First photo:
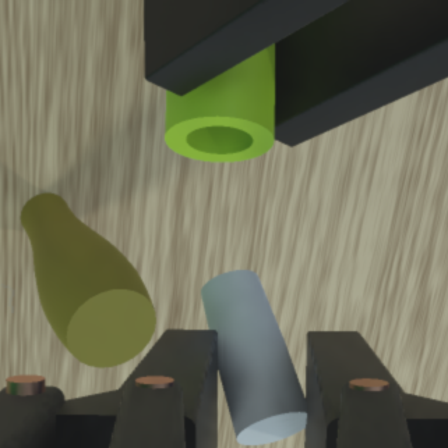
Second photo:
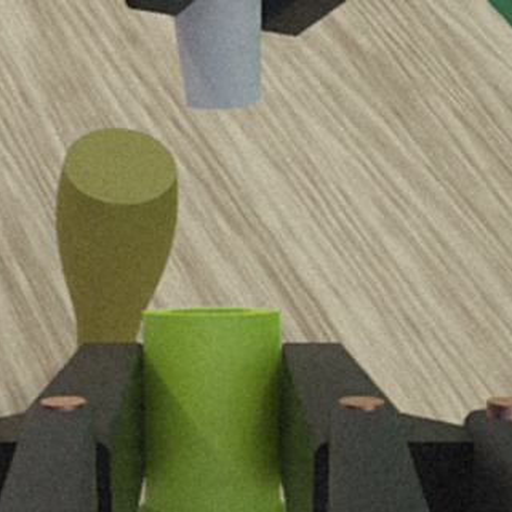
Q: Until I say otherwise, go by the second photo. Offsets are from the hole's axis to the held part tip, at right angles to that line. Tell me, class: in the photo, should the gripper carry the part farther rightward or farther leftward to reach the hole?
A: It should carry it farther leftward.
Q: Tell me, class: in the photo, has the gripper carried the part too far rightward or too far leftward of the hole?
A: It has carried it too far rightward.
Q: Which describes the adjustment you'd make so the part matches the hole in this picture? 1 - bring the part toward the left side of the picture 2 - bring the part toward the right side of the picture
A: 1
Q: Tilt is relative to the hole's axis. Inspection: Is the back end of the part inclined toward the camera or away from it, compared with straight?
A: The back end is inclined 19° toward the camera.
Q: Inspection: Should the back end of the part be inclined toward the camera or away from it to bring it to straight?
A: The back end should be inclined 19° away from the camera.
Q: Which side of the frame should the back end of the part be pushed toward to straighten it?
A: Right
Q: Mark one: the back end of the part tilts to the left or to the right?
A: left
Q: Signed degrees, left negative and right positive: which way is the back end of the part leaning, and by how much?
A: -5°
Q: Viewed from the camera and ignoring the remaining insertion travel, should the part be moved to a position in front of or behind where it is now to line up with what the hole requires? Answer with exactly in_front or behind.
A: behind
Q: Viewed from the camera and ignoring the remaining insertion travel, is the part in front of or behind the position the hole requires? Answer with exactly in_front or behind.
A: in_front
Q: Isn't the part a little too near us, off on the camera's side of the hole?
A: Yes
